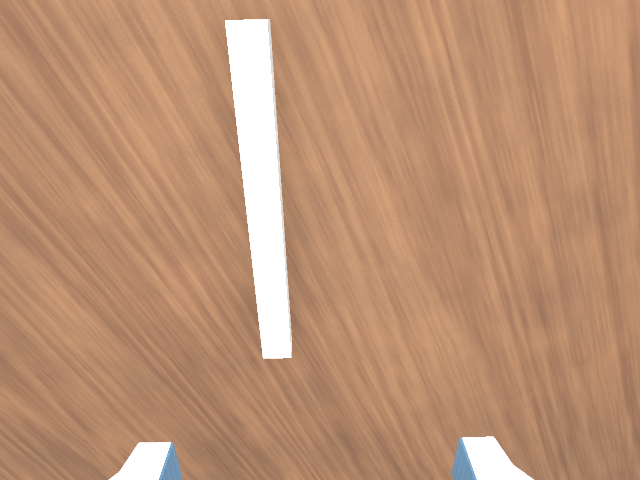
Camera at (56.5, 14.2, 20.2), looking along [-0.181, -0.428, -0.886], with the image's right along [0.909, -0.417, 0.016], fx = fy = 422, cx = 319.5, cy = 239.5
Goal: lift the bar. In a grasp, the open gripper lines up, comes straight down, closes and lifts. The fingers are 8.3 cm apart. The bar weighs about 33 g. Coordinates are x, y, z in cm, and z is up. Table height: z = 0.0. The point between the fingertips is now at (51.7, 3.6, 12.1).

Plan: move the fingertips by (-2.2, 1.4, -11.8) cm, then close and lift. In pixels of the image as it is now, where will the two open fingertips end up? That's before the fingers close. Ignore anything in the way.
(189, 255) and (343, 253)

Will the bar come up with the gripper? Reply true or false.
true

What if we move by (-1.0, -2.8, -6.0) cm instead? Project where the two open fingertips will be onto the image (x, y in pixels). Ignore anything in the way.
(230, 380) and (411, 378)
